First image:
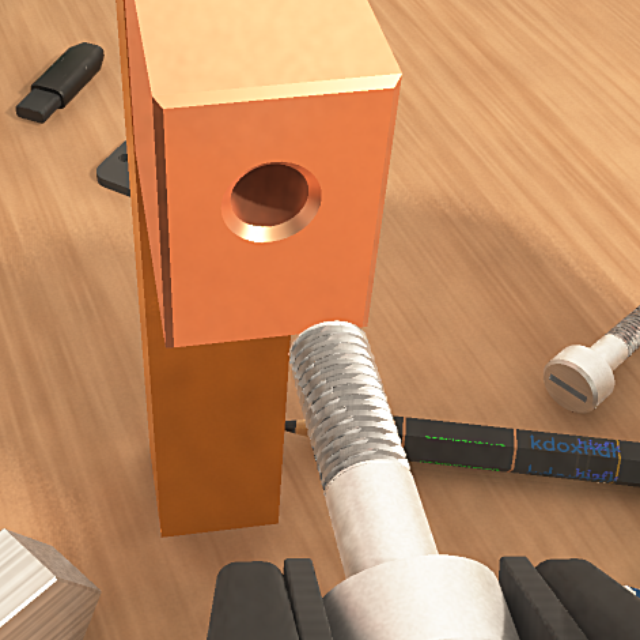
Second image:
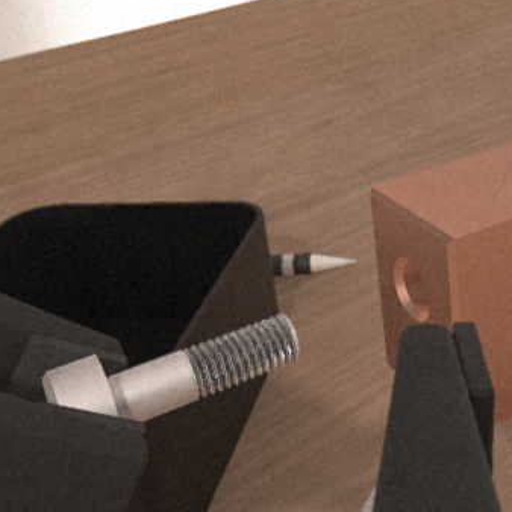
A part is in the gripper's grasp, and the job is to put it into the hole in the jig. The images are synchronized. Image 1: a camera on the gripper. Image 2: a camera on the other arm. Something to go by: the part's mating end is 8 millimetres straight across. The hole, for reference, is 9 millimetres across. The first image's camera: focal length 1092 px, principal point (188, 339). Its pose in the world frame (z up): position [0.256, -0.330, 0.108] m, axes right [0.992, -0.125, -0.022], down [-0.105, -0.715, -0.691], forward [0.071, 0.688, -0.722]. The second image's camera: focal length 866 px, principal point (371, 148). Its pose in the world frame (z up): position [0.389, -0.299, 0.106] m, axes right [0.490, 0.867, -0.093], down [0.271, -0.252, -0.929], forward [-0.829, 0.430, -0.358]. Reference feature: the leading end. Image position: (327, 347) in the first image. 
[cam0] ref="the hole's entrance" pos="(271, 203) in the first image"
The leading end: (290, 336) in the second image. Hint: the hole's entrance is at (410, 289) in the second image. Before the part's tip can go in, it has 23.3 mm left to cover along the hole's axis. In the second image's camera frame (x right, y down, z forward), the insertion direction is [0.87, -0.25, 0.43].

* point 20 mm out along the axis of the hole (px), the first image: (307, 329)
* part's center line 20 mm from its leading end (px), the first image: (377, 517)
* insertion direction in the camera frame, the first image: [-0.13, -0.71, 0.69]
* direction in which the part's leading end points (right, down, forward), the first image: [-0.13, -0.71, 0.69]
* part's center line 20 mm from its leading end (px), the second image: (168, 382)
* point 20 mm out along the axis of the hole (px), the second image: (306, 329)
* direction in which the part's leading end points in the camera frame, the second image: [0.87, -0.25, 0.43]
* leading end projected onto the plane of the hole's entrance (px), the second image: (414, 289)
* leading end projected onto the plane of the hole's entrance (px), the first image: (283, 197)

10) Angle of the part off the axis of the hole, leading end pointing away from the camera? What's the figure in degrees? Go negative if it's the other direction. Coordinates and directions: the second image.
0.0

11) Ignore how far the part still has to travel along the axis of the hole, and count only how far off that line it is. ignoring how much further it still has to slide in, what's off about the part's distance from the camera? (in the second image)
it's too close
